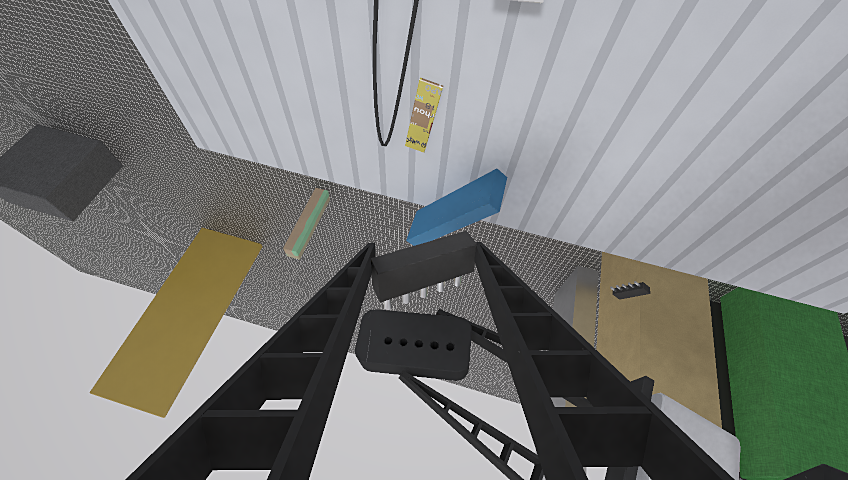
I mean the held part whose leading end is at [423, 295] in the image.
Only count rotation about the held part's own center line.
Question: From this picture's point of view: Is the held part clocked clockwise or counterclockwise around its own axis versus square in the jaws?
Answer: counterclockwise
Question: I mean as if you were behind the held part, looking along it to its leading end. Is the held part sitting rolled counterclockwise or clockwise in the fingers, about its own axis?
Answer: counterclockwise
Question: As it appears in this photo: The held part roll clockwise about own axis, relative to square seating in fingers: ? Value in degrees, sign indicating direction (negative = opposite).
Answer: -24
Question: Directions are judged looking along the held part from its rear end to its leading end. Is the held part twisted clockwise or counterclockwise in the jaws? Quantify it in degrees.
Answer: 24° counterclockwise
